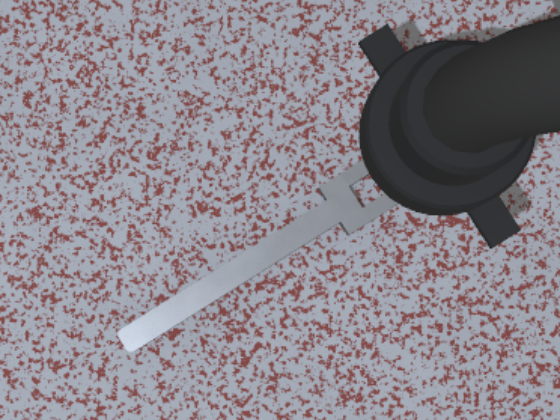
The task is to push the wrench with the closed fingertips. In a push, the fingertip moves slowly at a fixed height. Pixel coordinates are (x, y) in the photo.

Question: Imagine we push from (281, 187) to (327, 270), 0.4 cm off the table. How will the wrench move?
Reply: It slides, and turns clockwise by about 25° (seen from above).

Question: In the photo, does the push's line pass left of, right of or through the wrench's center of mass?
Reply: Right of it

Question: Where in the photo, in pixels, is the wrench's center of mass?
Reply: (265, 254)

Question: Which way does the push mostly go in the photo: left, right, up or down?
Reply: down
